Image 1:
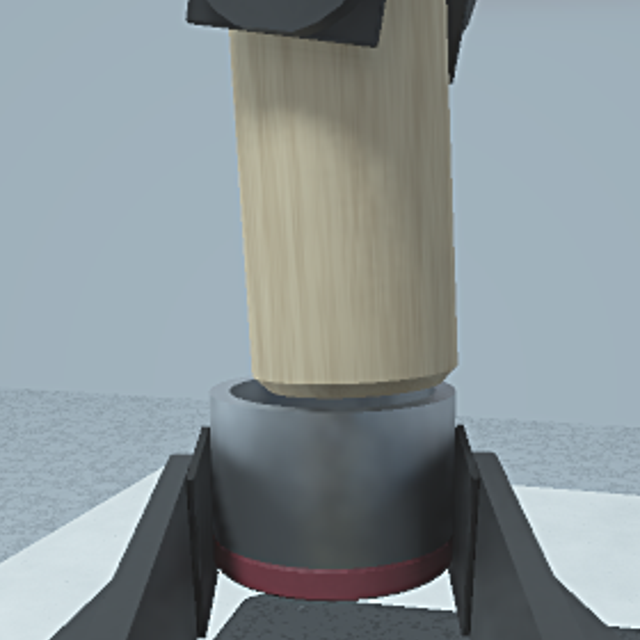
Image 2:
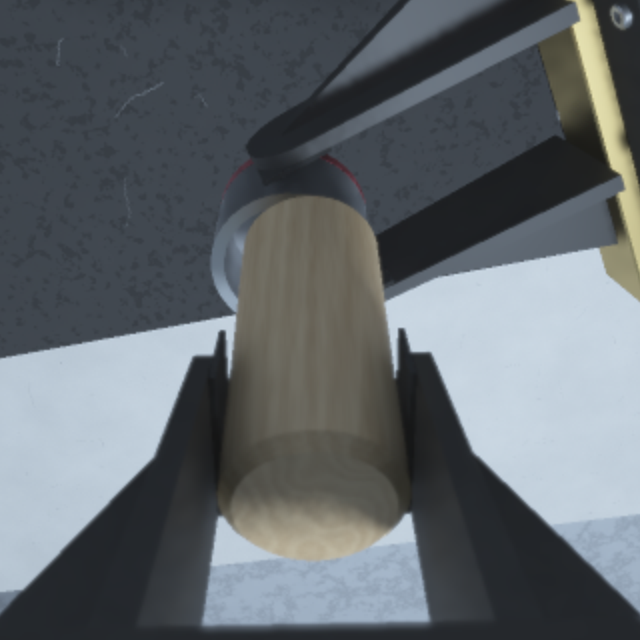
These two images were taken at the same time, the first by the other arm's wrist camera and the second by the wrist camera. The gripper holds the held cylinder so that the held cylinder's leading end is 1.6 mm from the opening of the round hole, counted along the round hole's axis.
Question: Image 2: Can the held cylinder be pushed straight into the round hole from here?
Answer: No. Tilt the held cylinder's back end 3° toward the viewer, pivoting on its tip. Move the held cylinder 3.7 mm to the left and 5.1 mm away from the viewer. Then guide it straight in.
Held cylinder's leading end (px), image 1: (355, 383)
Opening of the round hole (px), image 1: (332, 388)
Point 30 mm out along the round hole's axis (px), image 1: (331, 163)
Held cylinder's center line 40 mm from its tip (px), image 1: (339, 64)
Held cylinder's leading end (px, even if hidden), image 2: (310, 249)
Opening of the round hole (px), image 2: (292, 266)
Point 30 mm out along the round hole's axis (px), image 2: (290, 355)
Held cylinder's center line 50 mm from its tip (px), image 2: (313, 429)
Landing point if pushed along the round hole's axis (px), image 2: (310, 245)
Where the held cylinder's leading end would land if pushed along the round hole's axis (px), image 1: (355, 395)
